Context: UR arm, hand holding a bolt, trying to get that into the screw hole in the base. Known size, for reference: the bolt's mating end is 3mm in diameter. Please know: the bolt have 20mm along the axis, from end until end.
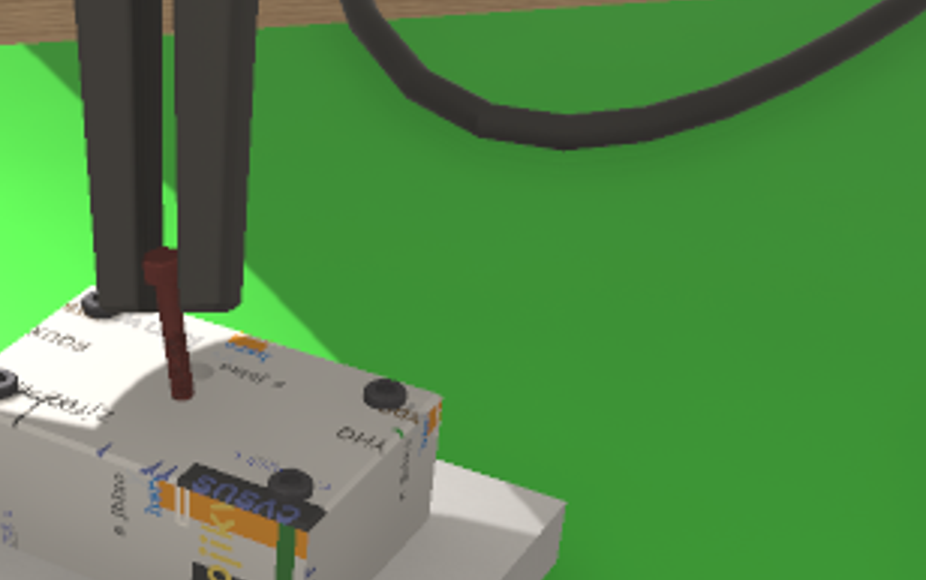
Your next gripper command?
Tilt the bolt's tail end 9 degrees to the right, pivoting on its lower end. Move the bolt 1.6 mm to the right and 9.4 mm further from the camera. Then slide it straight in.
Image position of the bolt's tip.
(183, 395)
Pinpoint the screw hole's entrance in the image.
(196, 371)
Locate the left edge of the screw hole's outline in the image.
(179, 370)
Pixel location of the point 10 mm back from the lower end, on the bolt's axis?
(172, 325)
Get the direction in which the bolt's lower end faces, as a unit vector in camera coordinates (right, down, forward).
[0.17, 0.81, 0.57]
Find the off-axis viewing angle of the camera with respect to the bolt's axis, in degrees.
60 degrees
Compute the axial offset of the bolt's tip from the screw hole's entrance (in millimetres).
2.1 mm
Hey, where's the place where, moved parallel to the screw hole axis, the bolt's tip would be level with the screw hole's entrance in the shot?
(183, 409)
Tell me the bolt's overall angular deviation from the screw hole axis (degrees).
9 degrees
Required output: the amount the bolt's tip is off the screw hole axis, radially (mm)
9.6 mm
